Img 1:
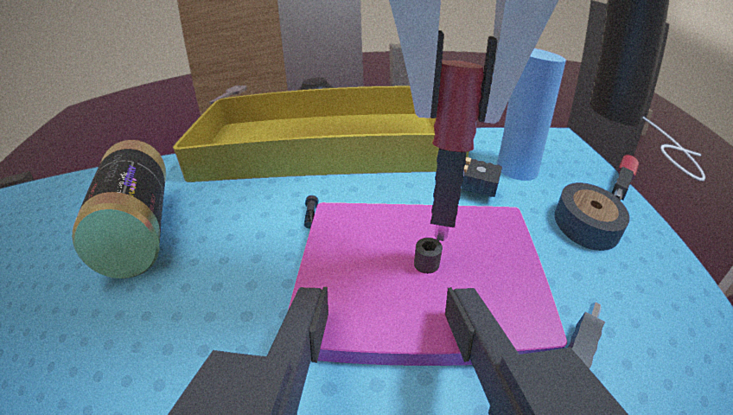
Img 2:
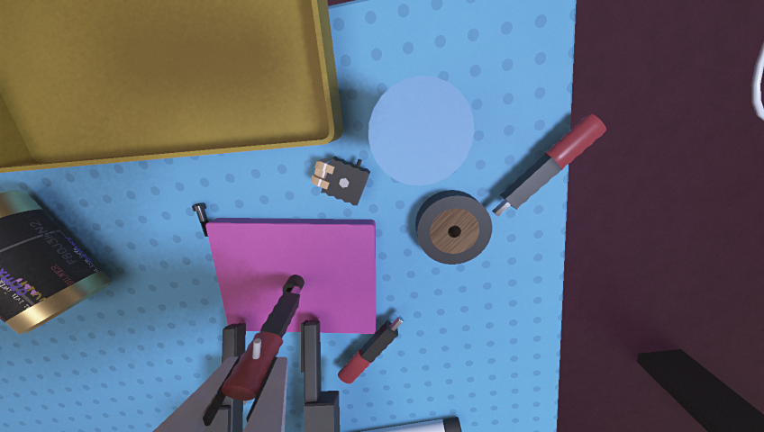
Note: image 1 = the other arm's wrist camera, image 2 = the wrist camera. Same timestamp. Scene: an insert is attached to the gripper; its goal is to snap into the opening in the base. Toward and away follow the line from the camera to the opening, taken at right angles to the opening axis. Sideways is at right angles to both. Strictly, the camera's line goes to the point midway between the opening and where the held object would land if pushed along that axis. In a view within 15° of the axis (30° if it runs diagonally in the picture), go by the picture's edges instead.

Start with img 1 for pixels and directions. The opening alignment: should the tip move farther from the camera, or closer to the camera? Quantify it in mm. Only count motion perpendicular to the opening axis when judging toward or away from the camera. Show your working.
Img 1: tip at (440, 237), opening at (429, 245)
Img 2: tip at (296, 289), opening at (290, 291)
Let g be the gap along the axis, d the offset away from img 1's camera, and s the offset to the right in img 1
s ≈ 4.2 mm
In img 1 it looks 4.1 mm out along the axis: 0.72 g + 0.69 d - 0.01 s = 4.1
In img 2 it looks -2.4 mm out along the axis: 0.63 g - 0.72 d - 0.28 s = -2.4
Solving: g = 2.2 mm, d = 3.7 mm
=> 3.7 mm closer
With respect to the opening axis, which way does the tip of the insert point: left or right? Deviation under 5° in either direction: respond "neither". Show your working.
Tip at (440, 237)
50 mm back along its center line: (455, 123)
If it were straight, that would be at (455, 123)
The difference has a component of 0.0 px right
At about 3.05 px/mm, that's 0.0 / 3.05 = 0.0 mm
Its back end leans asin(0.0 / 50) = 0° that way
=> neither
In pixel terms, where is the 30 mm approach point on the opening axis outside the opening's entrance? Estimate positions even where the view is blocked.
(436, 184)
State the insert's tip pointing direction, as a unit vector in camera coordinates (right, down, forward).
[0.03, 0.78, 0.62]
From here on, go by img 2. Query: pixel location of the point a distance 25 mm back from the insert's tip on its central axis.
(281, 316)
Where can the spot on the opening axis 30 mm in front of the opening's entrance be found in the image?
(271, 323)
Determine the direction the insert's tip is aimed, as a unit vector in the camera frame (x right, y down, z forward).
[0.03, -0.33, 0.94]
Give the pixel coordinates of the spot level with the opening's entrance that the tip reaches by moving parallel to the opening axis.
(297, 287)
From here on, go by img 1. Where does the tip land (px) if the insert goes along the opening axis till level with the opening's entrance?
(440, 241)
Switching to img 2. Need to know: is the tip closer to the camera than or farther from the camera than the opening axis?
Closer
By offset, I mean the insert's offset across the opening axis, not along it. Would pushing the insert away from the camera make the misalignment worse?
No
